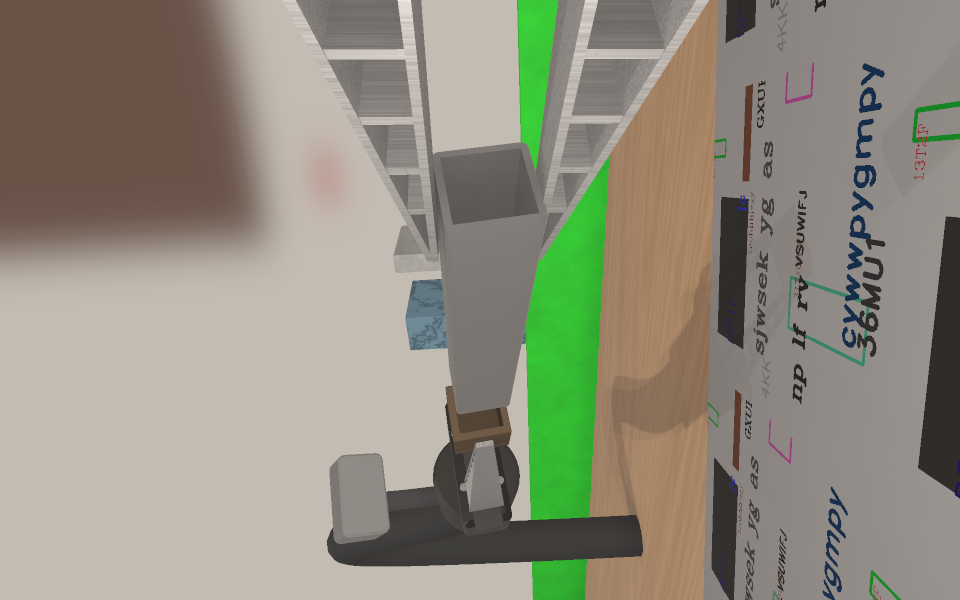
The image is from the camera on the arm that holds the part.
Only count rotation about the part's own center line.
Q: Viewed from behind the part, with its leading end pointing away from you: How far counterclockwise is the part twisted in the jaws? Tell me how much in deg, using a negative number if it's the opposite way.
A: 8.5

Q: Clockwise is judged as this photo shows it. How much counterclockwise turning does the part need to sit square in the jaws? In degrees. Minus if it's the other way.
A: -8.5

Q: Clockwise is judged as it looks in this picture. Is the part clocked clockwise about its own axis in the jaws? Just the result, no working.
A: No

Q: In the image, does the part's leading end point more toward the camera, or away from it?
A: Away

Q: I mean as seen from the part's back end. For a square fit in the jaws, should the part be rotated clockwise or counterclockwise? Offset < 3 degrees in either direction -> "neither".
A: Clockwise
